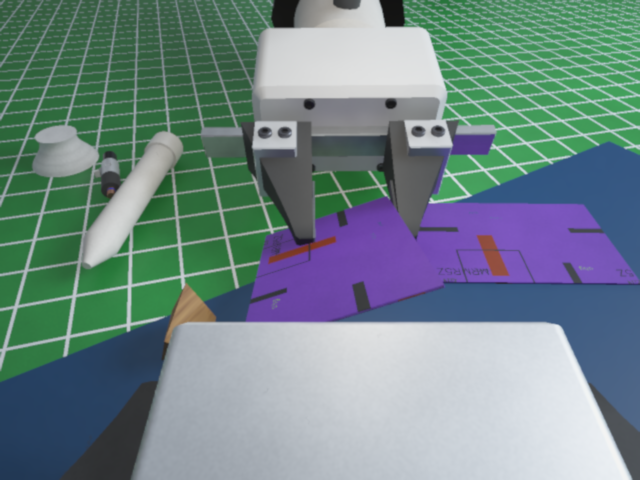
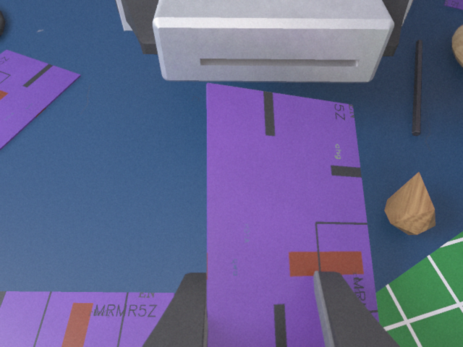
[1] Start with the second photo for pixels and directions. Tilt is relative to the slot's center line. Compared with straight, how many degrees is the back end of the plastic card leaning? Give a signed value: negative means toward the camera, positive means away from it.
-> +22°
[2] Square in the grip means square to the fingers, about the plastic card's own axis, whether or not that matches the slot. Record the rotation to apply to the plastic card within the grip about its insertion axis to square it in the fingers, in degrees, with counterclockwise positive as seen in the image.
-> +18°
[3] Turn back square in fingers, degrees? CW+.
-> -18°
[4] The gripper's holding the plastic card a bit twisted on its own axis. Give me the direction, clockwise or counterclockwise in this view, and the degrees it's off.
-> Clockwise, 18°
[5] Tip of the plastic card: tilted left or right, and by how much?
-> Right by 3°
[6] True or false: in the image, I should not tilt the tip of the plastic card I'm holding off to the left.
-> False
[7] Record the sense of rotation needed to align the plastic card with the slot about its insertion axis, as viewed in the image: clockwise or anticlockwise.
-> anticlockwise
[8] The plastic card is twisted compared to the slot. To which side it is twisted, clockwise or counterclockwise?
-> Clockwise
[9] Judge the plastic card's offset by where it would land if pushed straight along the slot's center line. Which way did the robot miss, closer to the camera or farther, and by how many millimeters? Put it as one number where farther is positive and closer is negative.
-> +3.5 mm
